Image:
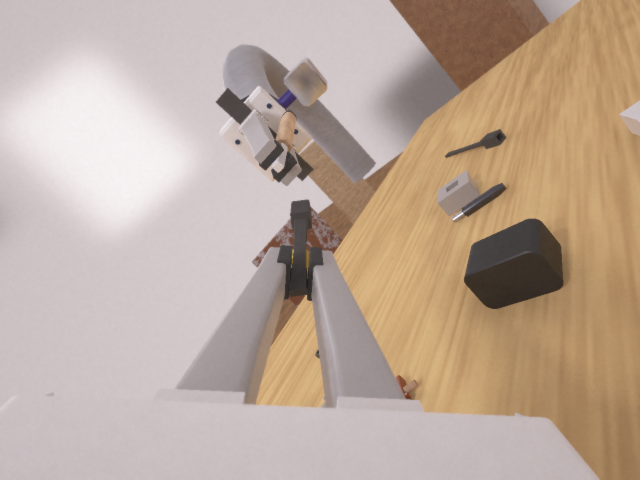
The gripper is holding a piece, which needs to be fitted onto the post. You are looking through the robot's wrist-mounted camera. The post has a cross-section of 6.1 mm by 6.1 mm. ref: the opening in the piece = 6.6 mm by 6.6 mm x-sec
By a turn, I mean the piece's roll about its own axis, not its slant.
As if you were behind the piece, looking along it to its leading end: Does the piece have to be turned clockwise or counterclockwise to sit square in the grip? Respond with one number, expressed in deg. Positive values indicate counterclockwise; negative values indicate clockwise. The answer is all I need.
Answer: -12

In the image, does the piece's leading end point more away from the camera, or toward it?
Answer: away
